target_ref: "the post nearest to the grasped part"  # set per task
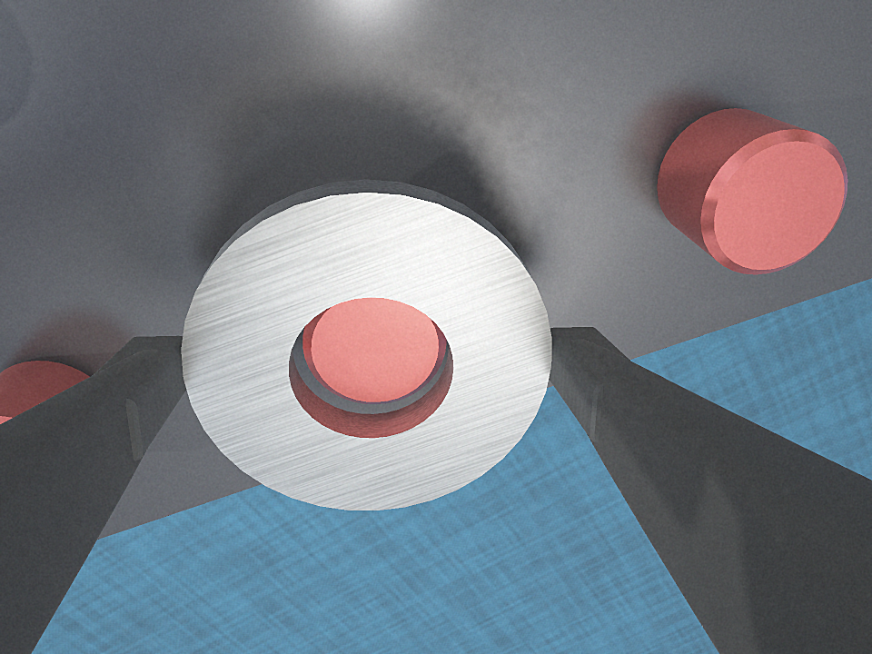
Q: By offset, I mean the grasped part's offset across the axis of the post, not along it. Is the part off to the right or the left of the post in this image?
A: The left

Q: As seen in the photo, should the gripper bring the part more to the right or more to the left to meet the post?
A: It should bring it more to the right.

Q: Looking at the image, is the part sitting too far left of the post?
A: Yes
